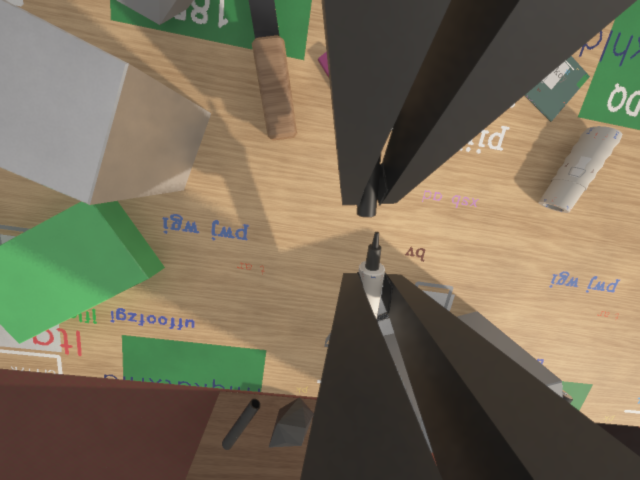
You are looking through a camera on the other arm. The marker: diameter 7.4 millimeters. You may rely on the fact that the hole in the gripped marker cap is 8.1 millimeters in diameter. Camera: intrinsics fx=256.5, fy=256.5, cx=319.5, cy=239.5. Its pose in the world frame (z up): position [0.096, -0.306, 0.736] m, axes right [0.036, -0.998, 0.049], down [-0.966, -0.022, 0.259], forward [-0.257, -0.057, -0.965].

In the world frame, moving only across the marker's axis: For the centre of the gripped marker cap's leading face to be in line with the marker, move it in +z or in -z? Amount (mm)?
15.1 mm +z

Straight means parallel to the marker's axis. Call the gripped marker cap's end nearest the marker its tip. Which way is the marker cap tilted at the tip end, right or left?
Right

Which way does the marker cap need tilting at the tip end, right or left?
Left

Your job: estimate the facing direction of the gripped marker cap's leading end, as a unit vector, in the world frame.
[-0.98, -0.06, -0.19]

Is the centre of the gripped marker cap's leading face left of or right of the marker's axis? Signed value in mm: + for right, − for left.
-6.5

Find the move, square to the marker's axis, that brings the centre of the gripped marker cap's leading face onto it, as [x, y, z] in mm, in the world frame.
[-4.0, -2.5, 15.1]

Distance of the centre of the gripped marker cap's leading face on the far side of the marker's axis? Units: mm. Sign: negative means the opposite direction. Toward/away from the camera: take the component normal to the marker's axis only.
14.4

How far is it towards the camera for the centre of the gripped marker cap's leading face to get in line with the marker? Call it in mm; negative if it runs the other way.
14.4
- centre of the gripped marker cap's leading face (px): (366, 214)
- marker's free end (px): (377, 232)
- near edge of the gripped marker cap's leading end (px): (365, 217)
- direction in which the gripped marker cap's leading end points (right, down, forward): [0.01, 0.90, 0.44]
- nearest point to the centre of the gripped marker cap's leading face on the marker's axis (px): (377, 227)
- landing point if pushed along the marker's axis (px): (365, 218)
